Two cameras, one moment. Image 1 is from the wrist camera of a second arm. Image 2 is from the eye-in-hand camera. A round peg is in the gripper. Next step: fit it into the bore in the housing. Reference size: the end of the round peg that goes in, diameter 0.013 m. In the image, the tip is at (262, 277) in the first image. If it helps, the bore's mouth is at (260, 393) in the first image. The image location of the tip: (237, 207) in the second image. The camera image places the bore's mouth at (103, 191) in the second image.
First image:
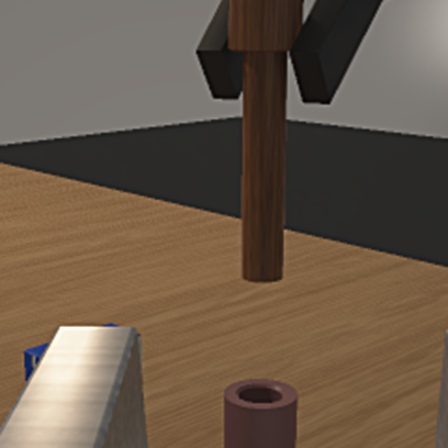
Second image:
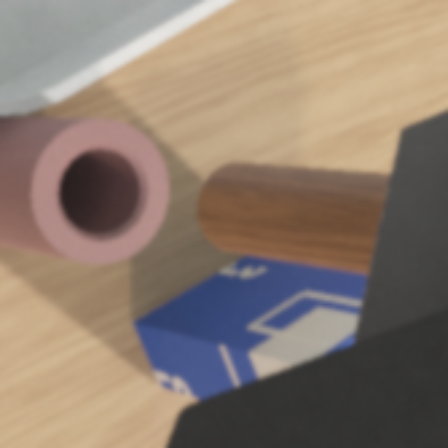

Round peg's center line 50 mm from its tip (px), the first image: (264, 114)
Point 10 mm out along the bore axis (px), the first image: (261, 364)
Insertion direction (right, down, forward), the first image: [0.01, 0.95, 0.32]
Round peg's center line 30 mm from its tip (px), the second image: (369, 223)
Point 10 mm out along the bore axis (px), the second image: (133, 195)
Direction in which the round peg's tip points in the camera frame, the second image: [-0.72, -0.06, 0.69]
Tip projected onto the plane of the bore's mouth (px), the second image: (104, 191)
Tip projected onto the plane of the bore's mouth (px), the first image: (260, 393)
